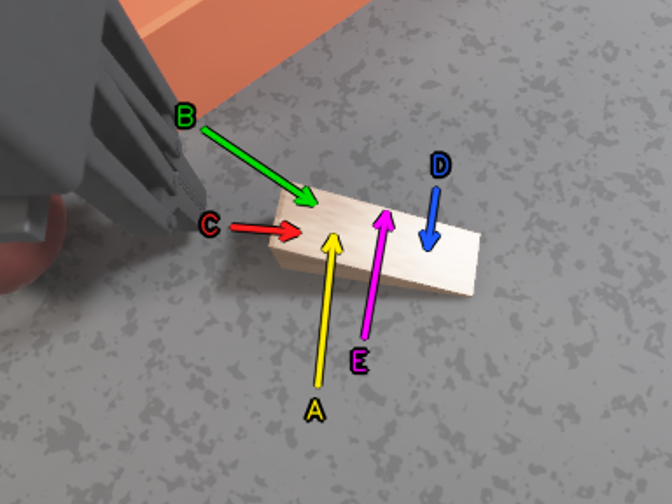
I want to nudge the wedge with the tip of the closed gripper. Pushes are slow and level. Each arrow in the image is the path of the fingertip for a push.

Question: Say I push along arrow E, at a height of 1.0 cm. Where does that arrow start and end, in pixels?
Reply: From (364, 337) to (386, 213)

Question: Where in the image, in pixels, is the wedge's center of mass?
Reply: (355, 240)

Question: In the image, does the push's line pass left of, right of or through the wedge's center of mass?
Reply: Right of it

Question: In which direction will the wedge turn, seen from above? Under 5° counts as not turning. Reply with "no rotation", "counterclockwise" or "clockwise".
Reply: counterclockwise
